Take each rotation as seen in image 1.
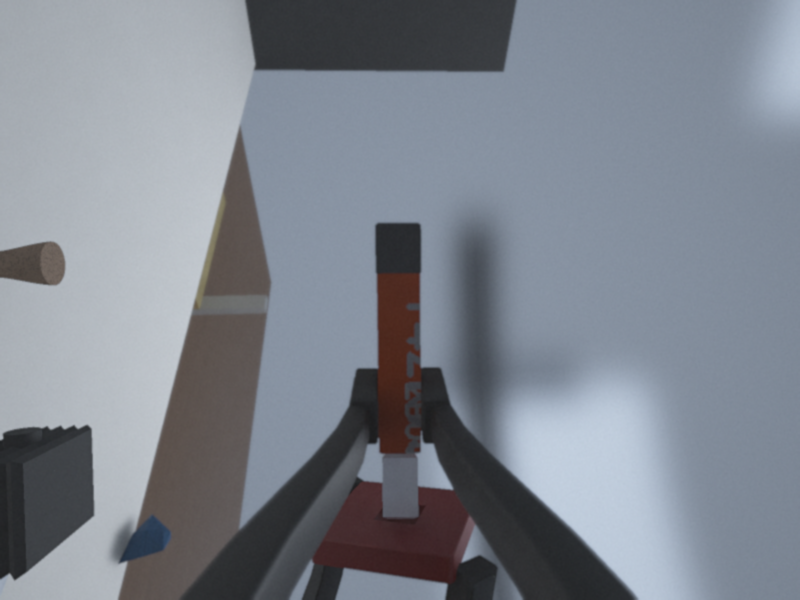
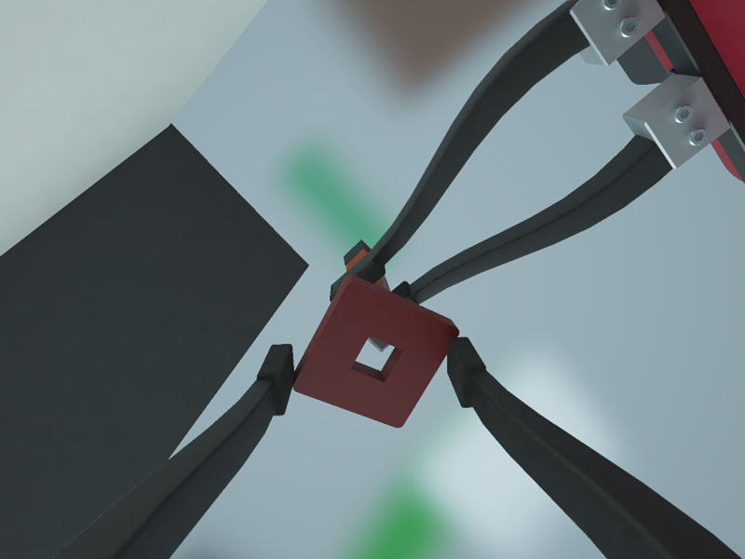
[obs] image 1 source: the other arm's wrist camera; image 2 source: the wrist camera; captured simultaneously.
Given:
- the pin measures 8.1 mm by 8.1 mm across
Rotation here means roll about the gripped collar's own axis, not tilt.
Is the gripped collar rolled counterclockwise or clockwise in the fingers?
Counterclockwise

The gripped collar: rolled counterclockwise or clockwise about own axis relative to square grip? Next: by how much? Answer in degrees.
Counterclockwise, 30°

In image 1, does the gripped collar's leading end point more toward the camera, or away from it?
Toward
